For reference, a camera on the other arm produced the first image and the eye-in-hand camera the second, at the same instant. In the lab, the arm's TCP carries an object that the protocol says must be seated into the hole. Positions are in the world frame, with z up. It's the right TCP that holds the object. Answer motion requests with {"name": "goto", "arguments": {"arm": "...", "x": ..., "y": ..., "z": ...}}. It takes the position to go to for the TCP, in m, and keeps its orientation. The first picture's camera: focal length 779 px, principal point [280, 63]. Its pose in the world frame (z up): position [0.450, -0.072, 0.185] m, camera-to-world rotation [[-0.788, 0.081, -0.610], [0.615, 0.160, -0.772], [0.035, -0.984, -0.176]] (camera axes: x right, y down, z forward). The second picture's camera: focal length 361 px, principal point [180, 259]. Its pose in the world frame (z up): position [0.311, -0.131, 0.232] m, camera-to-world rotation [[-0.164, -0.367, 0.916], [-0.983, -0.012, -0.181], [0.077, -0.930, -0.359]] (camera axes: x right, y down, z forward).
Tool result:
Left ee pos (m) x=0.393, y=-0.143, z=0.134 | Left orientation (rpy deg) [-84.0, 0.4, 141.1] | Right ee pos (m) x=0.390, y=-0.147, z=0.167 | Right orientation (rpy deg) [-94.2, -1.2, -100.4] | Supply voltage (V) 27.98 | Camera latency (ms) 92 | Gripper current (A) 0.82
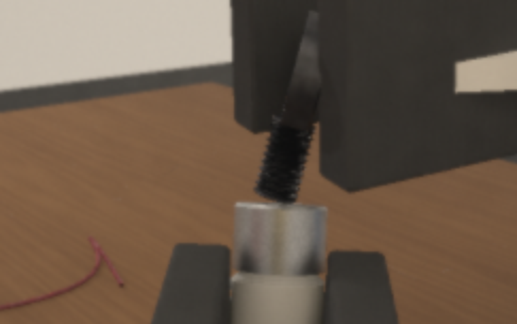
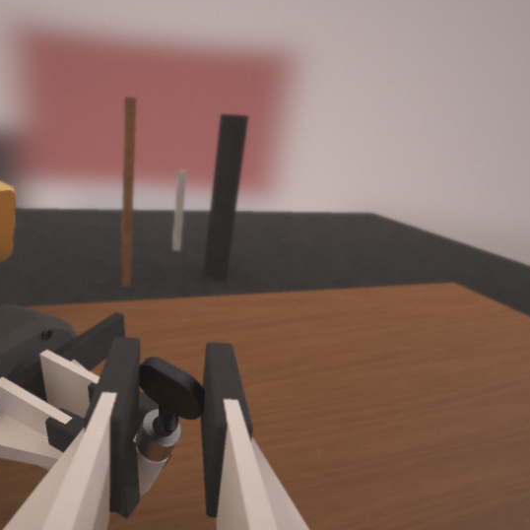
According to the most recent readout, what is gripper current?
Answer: 0.82 A
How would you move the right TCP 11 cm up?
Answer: {"name": "goto", "arguments": {"arm": "right", "x": 0.390, "y": -0.147, "z": 0.277}}
